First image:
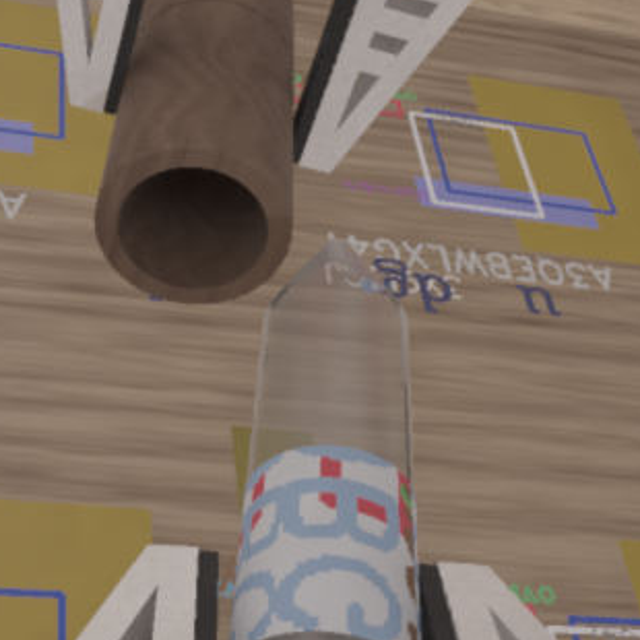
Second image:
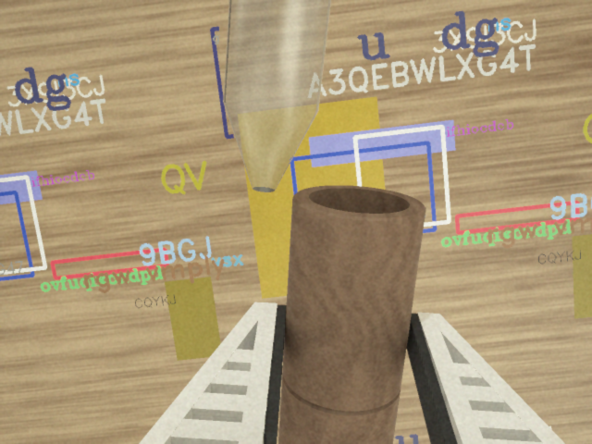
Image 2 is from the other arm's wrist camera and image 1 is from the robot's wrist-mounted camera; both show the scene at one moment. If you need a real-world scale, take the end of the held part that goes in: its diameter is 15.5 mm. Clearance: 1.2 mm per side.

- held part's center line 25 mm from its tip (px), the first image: (332, 401)
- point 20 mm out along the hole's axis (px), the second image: (370, 83)
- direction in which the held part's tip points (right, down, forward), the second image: [-0.10, 0.95, 0.30]
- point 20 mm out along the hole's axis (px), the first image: (179, 344)
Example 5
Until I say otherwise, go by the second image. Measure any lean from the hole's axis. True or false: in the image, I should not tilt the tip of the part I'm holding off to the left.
True
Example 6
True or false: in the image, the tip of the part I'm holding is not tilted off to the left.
False
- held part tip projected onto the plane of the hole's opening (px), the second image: (263, 198)
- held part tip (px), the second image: (263, 189)
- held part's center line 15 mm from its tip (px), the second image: (271, 99)
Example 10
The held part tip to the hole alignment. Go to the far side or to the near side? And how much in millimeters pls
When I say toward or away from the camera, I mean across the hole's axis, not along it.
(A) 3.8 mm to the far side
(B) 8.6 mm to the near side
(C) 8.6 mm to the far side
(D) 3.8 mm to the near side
A
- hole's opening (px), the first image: (192, 230)
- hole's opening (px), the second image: (358, 199)
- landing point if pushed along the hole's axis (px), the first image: (337, 244)
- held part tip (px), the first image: (337, 252)
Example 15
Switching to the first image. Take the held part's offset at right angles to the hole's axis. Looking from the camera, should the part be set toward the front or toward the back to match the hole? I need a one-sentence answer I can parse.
It should be set toward the front.
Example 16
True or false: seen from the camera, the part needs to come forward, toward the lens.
True
